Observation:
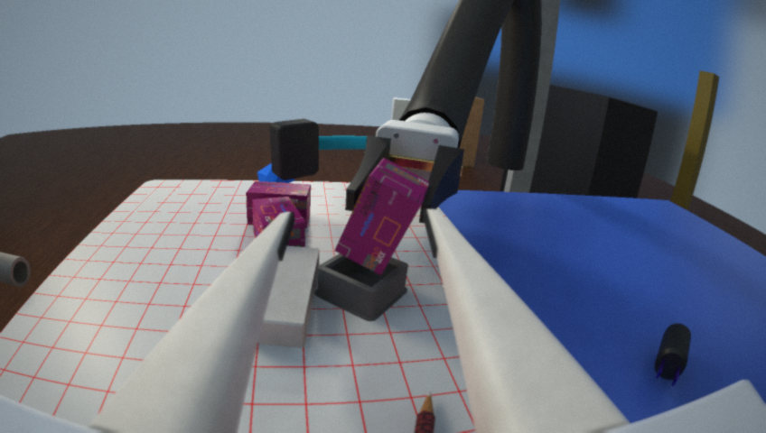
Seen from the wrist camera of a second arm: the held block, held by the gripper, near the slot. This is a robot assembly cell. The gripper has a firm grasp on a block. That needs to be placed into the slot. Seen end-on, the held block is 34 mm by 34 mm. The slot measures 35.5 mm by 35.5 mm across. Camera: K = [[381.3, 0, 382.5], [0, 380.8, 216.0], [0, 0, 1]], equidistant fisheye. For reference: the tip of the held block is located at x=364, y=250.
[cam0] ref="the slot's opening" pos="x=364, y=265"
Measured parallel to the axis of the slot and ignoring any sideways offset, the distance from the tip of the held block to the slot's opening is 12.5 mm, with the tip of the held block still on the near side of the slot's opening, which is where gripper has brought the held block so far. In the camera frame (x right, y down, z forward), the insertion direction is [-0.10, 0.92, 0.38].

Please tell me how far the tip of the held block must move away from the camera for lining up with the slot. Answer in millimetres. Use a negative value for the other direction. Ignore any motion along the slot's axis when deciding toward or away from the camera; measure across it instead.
1.2

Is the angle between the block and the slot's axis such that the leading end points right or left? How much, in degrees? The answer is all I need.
left, 18°

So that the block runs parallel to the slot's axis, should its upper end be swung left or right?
left

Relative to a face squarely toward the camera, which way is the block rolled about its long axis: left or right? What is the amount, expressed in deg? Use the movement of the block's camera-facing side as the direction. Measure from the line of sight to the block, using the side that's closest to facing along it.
left, 1°

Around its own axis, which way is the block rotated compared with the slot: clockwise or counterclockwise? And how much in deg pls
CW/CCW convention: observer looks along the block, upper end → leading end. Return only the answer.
counterclockwise, 19°

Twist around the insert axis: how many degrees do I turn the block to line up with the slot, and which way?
19°, clockwise

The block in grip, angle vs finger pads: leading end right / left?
left

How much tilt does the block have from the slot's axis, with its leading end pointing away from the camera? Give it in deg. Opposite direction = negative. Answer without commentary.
10

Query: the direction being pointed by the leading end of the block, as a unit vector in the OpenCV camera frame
[-0.40, 0.77, 0.50]

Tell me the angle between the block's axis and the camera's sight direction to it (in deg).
54°

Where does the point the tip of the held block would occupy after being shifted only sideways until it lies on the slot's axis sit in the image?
x=365, y=249

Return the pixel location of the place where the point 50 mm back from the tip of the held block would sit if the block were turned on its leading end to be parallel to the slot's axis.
x=370, y=180

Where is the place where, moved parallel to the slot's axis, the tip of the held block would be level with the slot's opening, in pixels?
x=363, y=266

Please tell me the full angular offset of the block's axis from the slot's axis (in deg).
21°
